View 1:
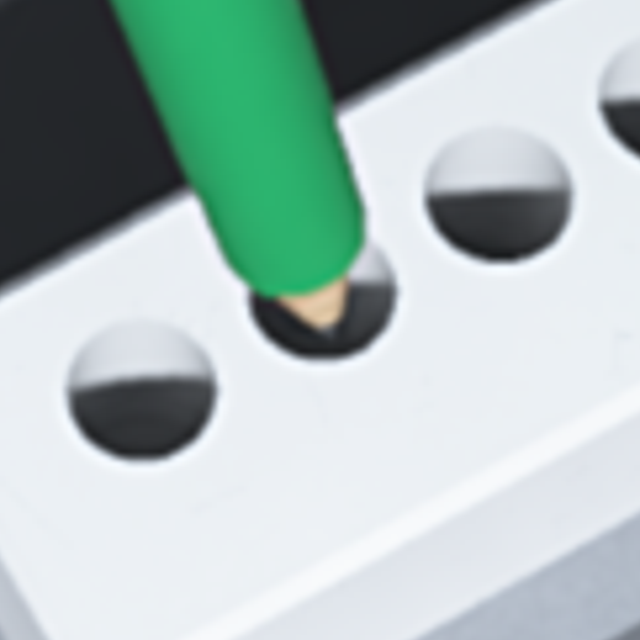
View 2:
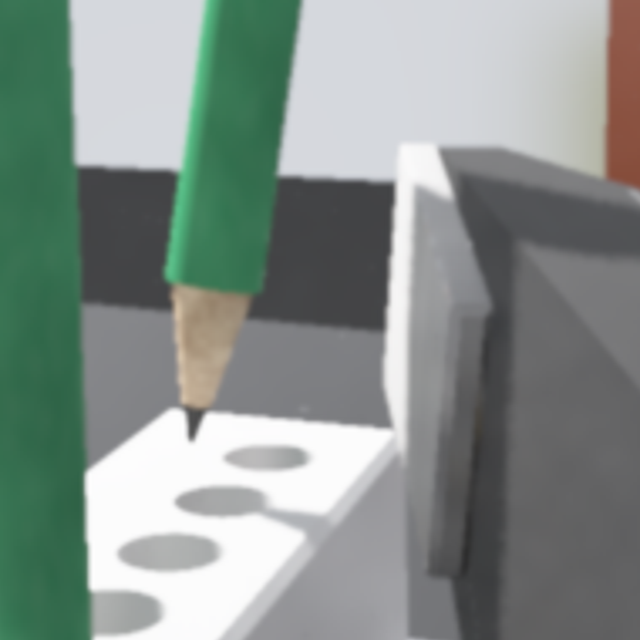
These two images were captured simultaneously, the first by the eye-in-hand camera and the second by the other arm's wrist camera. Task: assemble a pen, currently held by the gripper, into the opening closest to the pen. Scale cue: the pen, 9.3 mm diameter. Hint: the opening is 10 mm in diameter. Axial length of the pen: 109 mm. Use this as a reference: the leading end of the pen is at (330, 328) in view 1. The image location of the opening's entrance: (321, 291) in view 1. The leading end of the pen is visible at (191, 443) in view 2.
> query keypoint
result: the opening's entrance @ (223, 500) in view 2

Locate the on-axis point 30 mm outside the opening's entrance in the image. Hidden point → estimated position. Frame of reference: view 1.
(334, 105)
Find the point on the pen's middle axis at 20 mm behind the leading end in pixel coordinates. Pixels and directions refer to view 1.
(280, 197)
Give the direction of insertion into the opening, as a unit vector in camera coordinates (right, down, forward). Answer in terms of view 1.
[0.06, 0.40, 0.92]
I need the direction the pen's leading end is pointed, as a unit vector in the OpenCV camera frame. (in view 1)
[0.22, 0.43, 0.87]
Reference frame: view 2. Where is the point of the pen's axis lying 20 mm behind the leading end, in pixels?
(219, 241)
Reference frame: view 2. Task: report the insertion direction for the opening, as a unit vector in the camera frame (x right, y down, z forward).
[0.03, 0.99, 0.17]
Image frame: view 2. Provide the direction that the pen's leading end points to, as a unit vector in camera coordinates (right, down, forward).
[-0.14, 0.99, 0.10]
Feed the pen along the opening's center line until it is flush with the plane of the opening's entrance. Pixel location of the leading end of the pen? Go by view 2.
(192, 490)
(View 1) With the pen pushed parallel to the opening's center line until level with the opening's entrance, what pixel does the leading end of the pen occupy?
(328, 354)
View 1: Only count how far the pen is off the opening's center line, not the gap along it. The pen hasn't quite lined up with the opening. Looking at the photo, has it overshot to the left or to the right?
It has overshot to the right.
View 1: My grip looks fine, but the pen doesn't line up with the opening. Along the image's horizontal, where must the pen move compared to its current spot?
To the left of it.
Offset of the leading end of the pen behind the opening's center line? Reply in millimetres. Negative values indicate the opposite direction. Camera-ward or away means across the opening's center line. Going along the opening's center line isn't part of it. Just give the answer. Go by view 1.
-4.3
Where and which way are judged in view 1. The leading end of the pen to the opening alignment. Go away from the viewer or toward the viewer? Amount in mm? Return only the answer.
4.3 mm away
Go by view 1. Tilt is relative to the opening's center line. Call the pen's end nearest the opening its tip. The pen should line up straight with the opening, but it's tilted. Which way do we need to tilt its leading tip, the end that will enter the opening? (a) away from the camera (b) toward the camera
a
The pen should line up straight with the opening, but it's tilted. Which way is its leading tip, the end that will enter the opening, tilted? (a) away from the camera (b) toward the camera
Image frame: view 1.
b
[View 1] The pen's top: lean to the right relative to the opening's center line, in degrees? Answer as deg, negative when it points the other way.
-10
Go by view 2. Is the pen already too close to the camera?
No
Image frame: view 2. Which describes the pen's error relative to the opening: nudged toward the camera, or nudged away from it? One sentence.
It's nudged away from the camera.
